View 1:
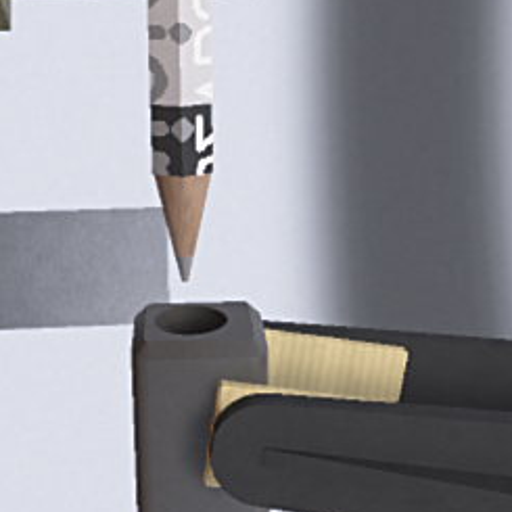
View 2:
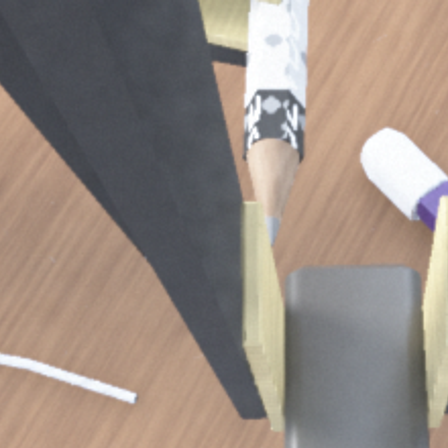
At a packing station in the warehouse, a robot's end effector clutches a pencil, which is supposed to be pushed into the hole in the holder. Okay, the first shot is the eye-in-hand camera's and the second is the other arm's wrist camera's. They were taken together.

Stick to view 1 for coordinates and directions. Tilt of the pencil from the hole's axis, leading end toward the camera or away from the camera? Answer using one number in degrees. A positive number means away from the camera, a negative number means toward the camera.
-1
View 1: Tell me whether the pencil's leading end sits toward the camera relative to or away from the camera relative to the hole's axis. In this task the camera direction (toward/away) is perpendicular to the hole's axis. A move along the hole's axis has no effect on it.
Toward
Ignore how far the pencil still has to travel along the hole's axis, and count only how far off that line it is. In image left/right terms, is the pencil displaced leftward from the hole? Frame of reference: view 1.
Yes
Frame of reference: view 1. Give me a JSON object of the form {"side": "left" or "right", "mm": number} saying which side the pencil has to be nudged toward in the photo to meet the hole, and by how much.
{"side": "right", "mm": 0.8}
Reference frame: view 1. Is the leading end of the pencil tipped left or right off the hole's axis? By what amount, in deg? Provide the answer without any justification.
0°
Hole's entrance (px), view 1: (190, 319)
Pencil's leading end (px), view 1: (185, 280)
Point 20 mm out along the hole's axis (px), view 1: (187, 207)
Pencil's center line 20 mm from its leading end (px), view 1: (182, 154)
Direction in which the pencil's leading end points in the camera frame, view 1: [0.02, 0.99, 0.14]
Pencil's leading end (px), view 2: (270, 244)
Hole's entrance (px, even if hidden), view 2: (354, 303)
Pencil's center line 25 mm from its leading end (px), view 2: (274, 123)
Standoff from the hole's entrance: 12.3 mm
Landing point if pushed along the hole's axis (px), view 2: (269, 308)
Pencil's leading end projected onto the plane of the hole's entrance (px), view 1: (187, 354)
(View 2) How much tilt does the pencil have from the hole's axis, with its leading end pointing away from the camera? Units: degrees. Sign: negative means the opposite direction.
0
